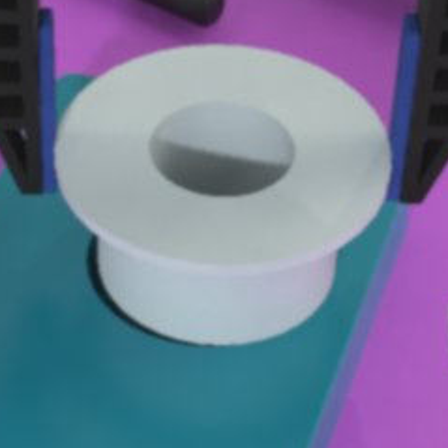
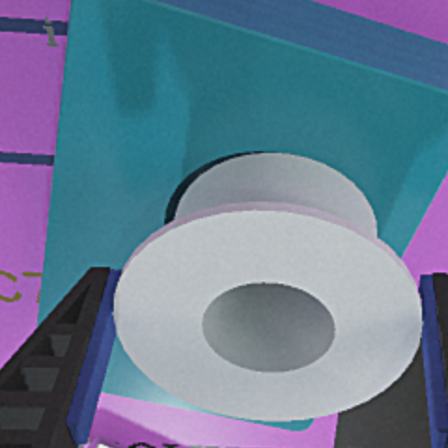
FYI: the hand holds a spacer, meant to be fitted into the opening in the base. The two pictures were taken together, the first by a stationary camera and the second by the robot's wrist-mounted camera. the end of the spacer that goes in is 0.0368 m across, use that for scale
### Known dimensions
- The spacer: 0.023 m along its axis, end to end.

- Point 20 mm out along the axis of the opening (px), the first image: (208, 164)
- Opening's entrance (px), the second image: (266, 236)
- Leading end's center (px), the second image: (276, 236)
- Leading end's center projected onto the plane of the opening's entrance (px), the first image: (215, 259)
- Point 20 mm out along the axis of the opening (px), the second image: (258, 315)
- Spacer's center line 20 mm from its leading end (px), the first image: (220, 163)
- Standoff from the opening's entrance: 0 mm
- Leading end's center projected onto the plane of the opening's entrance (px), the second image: (276, 236)
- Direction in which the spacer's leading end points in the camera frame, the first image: [0.04, 0.74, 0.67]
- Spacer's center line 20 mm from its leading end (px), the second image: (269, 316)
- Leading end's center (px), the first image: (215, 258)
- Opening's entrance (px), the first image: (204, 259)
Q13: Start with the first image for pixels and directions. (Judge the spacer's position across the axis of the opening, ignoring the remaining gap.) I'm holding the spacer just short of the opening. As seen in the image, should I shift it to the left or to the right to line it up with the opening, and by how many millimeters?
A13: To the left, 2 mm
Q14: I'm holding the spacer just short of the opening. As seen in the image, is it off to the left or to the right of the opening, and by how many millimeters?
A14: To the right, 2 mm
